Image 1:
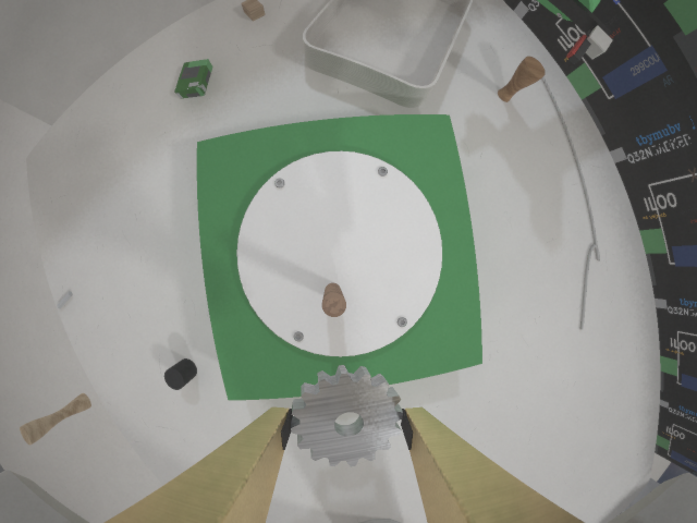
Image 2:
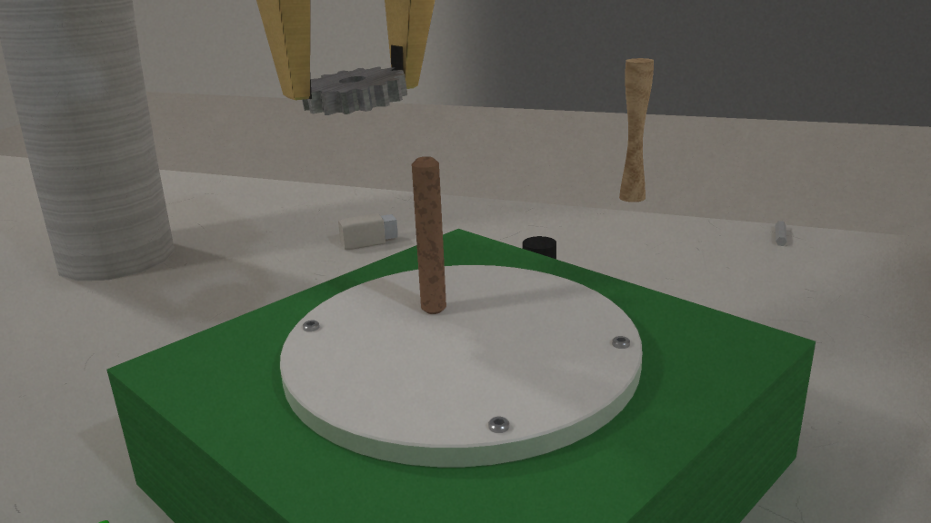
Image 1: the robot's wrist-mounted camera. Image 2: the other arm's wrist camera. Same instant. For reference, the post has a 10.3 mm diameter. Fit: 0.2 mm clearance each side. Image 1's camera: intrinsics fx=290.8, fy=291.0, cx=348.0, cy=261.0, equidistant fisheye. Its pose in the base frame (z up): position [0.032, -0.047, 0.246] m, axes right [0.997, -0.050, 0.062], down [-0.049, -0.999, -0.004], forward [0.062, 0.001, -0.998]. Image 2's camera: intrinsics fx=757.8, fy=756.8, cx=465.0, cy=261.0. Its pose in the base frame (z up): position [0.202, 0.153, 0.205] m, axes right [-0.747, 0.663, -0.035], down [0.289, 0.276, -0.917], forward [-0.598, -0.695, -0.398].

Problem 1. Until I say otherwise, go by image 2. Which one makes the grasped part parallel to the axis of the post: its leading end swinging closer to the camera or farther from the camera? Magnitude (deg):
2° closer
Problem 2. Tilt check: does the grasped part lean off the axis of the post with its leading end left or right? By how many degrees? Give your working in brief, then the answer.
Leading end at (355, 100)
10 mm back along its center line: (351, 75)
If it were straight, that would be at (353, 74)
The difference has a component of 1.9 px left
At about 2.55 px/mm, that's 1.9 / 2.55 = 0.7 mm
Its rear end leans asin(0.7 / 10) = 4° that way, so its leading end points right
Answer: 4° right
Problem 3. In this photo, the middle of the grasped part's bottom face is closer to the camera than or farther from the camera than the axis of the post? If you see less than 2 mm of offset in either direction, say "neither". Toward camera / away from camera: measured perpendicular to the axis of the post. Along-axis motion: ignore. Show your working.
Leading end at (355, 100), post at (425, 158)
Gap along the axis ≈ 17.1 mm
Pushed straight on, it lands at (359, 141)
Its miss has a component of 21.1 px farther from the camera
Scale that way ≈ 0.66 px/mm
Offset = 21.1 / 0.66 = 32.0 mm
Answer: Farther
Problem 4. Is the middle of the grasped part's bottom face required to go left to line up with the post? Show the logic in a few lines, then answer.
Leading end at (355, 100), post at (425, 158)
Gap along the axis ≈ 17.1 mm
Pushed straight on, it lands at (359, 141)
Its miss has a component of 63.7 px left
Scale that way ≈ 2.56 px/mm
Offset = 63.7 / 2.56 = 24.9 mm
Answer: No
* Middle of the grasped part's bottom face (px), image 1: (345, 413)
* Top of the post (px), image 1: (334, 305)
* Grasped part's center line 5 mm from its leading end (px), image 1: (347, 420)
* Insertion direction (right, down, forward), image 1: [-0.06, 0.00, 1.00]
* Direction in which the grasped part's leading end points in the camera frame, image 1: [-0.15, 0.00, 0.99]
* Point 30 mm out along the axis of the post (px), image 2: (420, 77)
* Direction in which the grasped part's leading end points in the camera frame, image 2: [0.11, 0.89, 0.44]
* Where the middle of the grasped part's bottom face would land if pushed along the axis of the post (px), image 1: (343, 395)
